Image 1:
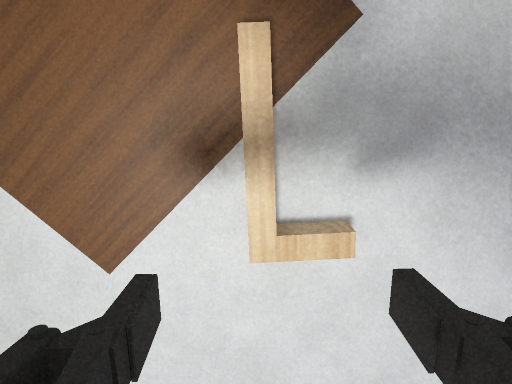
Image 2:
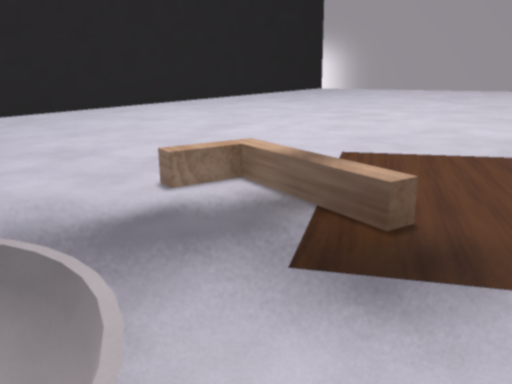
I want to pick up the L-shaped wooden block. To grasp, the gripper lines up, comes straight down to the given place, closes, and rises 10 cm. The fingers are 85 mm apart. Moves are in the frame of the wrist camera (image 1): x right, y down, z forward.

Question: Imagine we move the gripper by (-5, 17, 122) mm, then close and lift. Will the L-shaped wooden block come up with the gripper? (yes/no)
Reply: no
